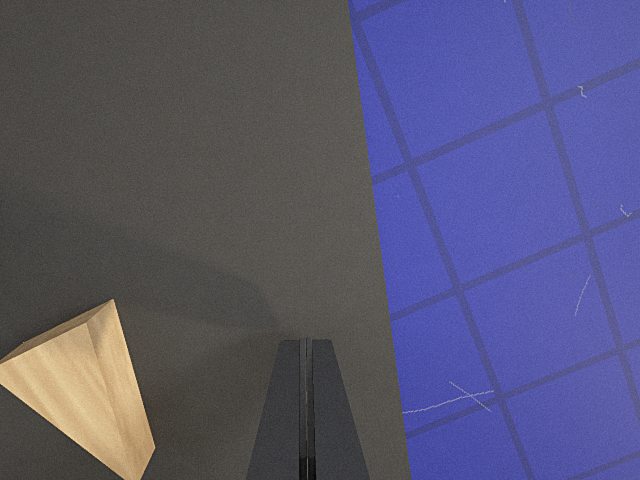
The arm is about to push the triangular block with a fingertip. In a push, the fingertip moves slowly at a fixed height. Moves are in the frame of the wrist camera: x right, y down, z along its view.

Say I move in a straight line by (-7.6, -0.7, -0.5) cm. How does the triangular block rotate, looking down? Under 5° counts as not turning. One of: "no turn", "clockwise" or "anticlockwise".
anticlockwise
